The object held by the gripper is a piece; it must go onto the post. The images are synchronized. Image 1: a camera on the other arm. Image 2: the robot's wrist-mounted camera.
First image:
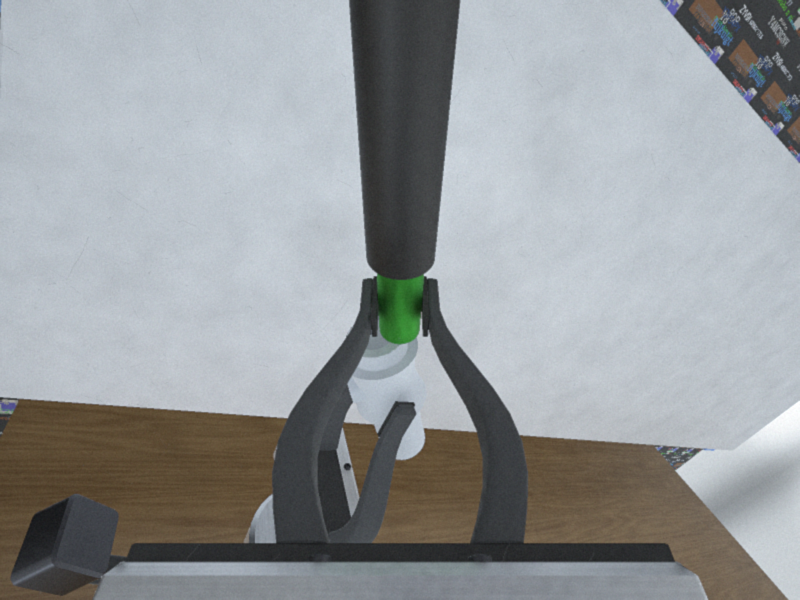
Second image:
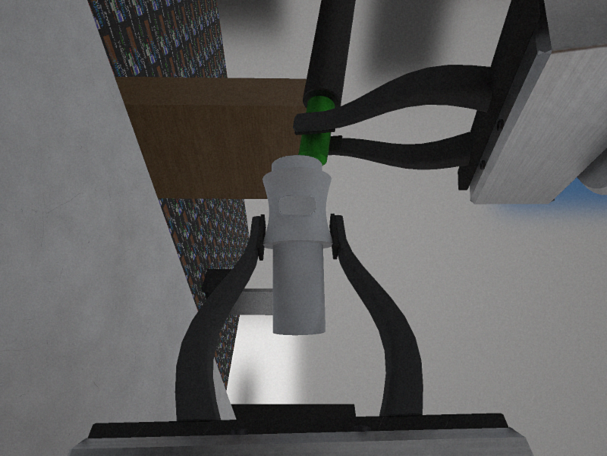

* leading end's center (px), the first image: (374, 335)
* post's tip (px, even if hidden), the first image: (399, 330)
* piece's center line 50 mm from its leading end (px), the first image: (392, 402)
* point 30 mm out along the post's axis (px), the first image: (398, 369)
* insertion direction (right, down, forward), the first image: [0.01, -0.67, -0.74]
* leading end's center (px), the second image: (296, 165)
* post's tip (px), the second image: (311, 162)
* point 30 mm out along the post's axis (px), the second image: (303, 210)
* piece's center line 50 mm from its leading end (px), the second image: (298, 258)
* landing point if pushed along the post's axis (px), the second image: (299, 152)
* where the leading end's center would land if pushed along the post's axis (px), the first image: (374, 323)
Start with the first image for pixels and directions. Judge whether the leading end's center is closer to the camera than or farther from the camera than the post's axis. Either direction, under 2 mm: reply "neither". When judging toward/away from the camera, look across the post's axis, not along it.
farther
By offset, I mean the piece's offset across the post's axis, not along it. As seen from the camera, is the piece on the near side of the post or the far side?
far
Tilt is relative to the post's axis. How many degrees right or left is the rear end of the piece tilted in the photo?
9° right.
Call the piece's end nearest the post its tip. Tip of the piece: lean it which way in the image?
Right
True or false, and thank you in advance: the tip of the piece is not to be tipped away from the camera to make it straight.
True
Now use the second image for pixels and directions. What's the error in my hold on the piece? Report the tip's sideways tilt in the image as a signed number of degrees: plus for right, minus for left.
-10°
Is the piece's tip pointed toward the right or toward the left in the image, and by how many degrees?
Toward the left, 10°
